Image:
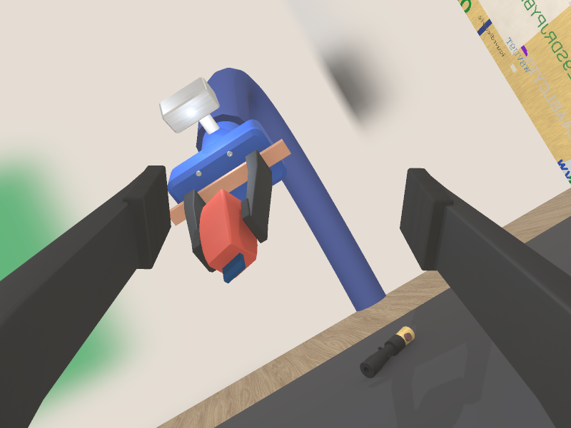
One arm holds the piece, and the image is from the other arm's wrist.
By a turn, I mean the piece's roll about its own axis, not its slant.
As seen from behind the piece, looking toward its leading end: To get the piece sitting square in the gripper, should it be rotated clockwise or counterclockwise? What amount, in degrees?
Counterclockwise, 16 deg

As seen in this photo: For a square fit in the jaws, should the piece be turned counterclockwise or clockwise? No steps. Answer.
Clockwise

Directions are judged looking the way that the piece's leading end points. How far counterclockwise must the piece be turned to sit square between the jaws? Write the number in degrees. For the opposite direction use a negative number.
+16

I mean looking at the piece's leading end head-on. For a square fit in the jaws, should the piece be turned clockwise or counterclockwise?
Clockwise
